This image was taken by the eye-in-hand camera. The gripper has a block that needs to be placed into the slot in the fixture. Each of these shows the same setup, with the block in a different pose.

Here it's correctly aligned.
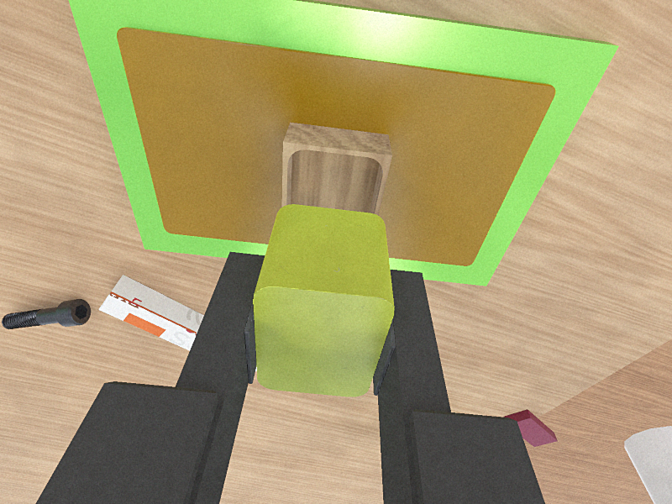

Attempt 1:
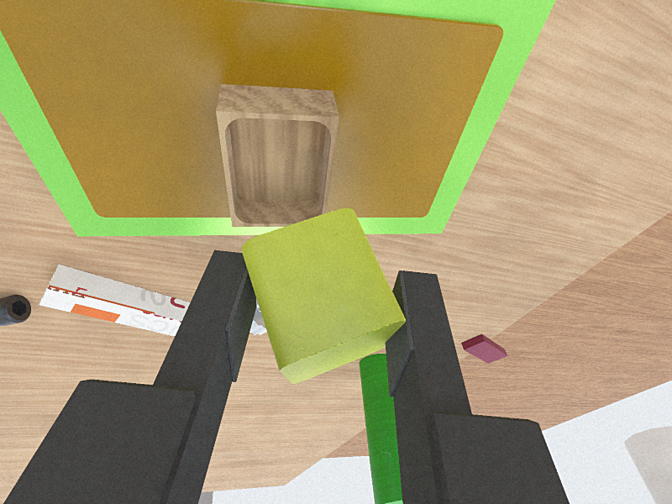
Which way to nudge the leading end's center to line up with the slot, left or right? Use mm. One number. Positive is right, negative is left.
-6.2
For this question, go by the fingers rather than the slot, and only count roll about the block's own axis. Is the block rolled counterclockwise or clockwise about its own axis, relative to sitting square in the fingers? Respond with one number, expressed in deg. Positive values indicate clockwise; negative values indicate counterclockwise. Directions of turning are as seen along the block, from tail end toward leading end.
-4
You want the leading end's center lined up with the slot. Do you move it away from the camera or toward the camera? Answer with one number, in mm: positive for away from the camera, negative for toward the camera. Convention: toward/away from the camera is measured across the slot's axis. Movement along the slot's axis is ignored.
-2.8
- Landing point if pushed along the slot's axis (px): (297, 184)
